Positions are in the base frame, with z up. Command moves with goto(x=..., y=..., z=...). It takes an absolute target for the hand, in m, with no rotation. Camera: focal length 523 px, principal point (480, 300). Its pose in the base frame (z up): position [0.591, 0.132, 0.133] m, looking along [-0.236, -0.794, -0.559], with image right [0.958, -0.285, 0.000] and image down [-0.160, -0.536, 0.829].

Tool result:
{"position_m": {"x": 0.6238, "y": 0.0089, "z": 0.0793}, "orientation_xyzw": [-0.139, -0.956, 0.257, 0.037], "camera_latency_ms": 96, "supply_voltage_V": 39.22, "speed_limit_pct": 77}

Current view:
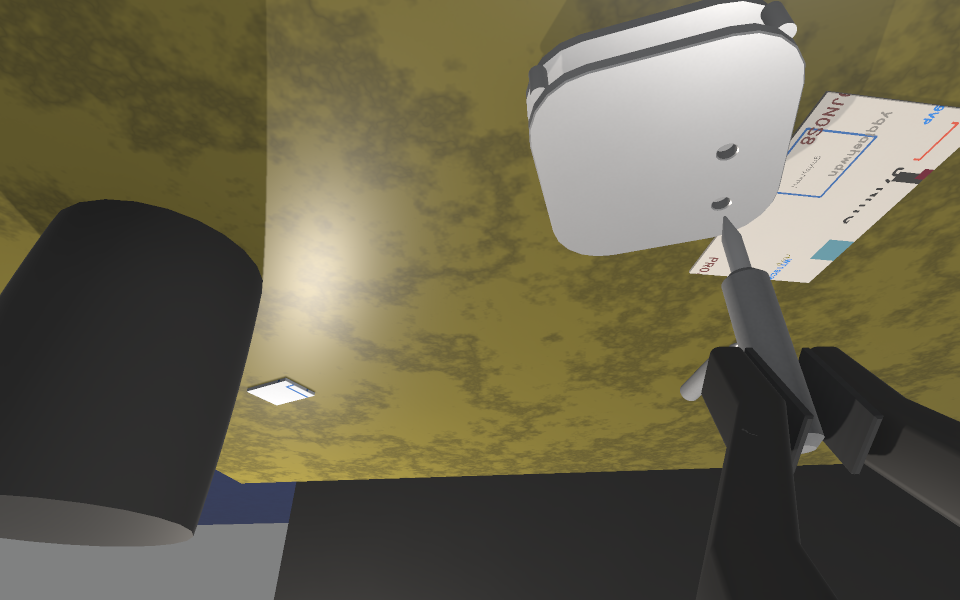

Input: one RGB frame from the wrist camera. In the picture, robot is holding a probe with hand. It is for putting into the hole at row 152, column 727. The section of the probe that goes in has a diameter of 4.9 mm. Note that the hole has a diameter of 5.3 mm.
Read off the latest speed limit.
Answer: 77%
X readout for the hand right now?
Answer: 0.6238 m
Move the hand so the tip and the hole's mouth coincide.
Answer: goto(x=0.6283, y=0.0152, z=0.0618)
